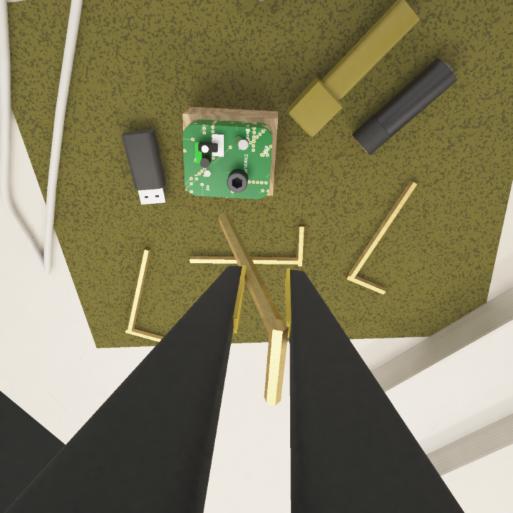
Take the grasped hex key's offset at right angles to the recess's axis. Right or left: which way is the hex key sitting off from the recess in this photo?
left
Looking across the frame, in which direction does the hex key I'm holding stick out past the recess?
To the left.
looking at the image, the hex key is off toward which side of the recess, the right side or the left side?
the left side
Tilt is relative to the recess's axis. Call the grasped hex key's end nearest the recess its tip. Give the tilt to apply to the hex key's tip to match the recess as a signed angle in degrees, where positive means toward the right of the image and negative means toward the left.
+18°
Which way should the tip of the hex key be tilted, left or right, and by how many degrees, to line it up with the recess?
Right, 18 degrees
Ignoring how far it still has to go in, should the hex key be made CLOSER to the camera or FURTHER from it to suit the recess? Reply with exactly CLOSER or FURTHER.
CLOSER
